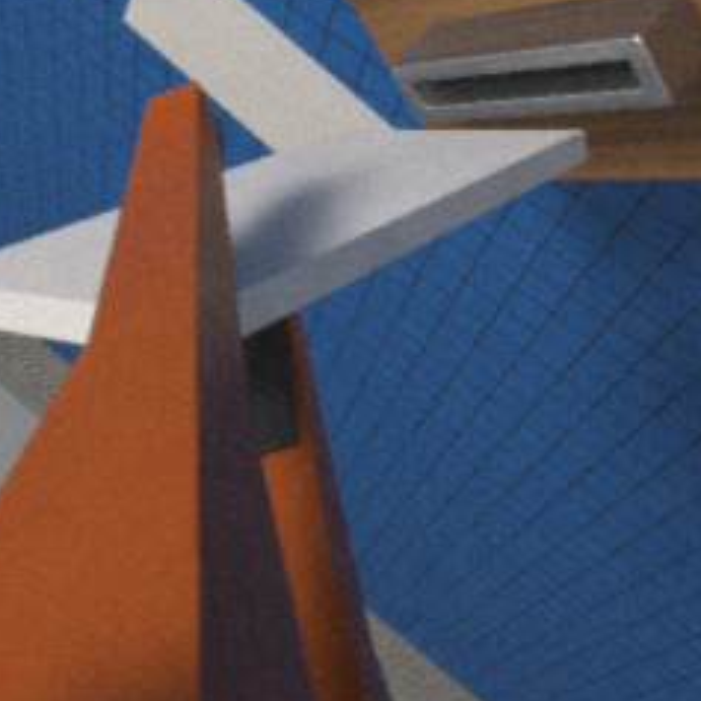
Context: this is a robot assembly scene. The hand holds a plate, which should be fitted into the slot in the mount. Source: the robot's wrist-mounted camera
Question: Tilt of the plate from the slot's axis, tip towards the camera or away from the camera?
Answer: Away
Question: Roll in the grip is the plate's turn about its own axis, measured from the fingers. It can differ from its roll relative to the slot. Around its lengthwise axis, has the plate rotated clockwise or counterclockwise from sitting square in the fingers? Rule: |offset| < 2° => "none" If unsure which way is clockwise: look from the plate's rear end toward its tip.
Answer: none
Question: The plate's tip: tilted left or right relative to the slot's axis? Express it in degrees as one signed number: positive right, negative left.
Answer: 14
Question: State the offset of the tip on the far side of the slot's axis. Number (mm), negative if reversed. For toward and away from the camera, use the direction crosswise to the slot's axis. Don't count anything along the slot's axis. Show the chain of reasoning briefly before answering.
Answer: Tip at (457,143), slot at (515,86)
Gap along the axis ≈ 9.6 mm
Pushed straight in, it lands at (492,102)
Its miss has a component of 26.5 px away from the camera
Scale that way ≈ 4.47 px/mm
Offset = 26.5 / 4.47 = 5.9 mm
Final answer: 5.9
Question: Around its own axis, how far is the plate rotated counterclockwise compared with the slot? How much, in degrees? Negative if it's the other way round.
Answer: -8
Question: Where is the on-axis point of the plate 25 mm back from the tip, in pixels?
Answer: (361,183)
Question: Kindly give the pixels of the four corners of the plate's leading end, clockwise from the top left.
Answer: (345,129), (585,129), (587,159), (348,155)
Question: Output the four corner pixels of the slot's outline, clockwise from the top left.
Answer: (409,83), (627,60), (642,90), (424,108)
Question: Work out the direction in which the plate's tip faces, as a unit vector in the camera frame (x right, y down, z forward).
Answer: [0.66, -0.23, 0.72]
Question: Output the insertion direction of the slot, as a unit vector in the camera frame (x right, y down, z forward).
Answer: [0.63, -0.64, 0.43]
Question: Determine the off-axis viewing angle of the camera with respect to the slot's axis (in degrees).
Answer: 51
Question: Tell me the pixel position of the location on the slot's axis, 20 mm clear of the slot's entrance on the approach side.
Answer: (439,176)
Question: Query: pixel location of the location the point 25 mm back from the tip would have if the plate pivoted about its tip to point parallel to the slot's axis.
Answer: (357,260)
